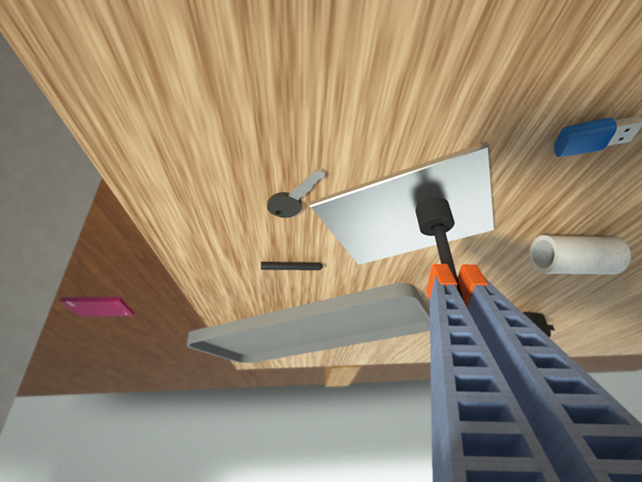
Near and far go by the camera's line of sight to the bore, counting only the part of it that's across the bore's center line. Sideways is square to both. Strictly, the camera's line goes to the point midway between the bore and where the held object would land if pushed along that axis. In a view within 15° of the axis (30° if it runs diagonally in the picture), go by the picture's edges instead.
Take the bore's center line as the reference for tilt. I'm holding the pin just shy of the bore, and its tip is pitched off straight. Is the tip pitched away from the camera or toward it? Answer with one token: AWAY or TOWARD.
AWAY
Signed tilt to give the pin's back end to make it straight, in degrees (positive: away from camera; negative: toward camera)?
+7°
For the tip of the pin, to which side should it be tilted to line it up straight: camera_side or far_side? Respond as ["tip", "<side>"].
["tip", "camera_side"]
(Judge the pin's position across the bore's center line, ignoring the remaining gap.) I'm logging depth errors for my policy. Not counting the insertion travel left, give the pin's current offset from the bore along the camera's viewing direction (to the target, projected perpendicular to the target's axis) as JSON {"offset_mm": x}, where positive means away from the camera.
{"offset_mm": -3}
